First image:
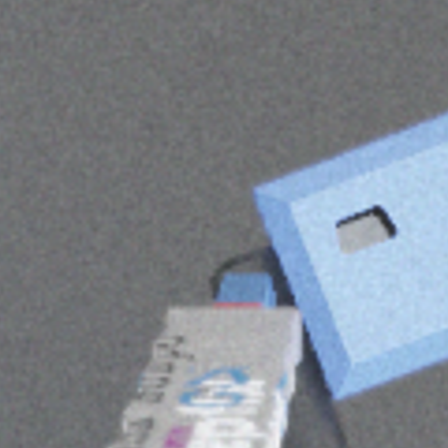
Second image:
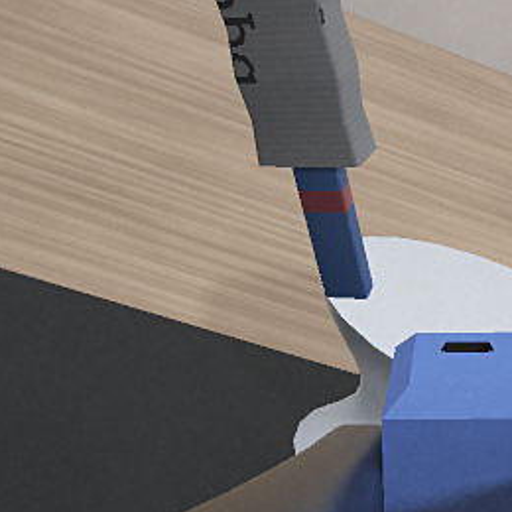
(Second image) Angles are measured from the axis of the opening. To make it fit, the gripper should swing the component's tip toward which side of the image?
Left

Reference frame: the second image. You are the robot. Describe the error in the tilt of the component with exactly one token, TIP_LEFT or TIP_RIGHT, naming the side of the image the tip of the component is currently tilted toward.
TIP_RIGHT

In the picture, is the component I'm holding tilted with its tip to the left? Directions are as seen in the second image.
No

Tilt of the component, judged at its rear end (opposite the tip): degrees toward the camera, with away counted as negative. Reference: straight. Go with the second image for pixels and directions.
13°

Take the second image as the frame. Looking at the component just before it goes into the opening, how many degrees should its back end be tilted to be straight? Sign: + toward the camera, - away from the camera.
-13°

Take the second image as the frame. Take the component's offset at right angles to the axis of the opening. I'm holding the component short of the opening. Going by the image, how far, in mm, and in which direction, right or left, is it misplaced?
10 mm, left

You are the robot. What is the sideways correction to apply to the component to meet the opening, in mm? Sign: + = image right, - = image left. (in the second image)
+10 mm

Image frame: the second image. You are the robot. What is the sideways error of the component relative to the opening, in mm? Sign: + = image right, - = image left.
-10 mm

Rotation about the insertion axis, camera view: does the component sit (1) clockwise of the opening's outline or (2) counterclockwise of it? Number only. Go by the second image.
1

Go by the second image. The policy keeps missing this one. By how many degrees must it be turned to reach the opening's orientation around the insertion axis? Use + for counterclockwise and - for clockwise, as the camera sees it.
21°

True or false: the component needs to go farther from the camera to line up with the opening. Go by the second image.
True

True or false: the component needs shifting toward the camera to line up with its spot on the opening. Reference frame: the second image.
False
